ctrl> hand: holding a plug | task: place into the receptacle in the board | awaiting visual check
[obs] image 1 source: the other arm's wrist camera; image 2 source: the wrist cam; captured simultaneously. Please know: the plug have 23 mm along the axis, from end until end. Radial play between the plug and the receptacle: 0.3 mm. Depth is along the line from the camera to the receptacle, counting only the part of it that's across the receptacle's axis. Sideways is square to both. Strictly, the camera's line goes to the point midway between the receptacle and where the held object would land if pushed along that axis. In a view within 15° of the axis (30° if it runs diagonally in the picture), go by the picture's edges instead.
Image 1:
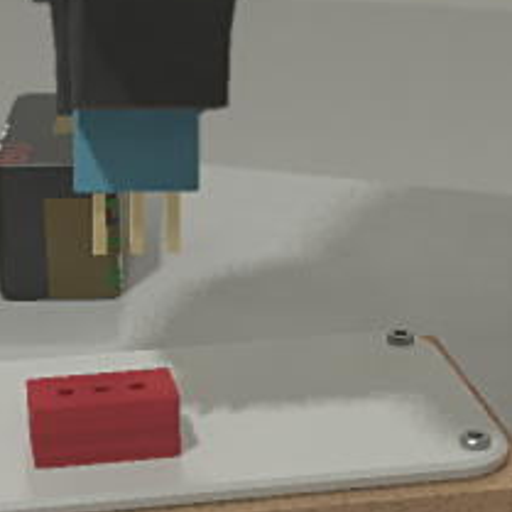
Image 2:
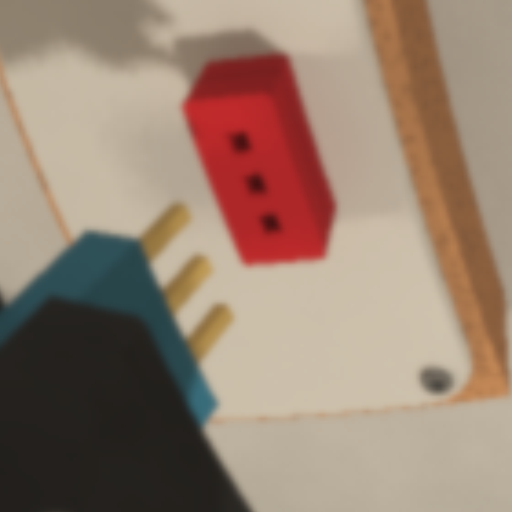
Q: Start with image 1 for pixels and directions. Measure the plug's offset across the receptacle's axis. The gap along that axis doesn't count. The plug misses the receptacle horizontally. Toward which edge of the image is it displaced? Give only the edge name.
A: right

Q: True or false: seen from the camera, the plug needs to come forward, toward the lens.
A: False

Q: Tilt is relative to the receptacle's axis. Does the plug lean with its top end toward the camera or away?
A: away
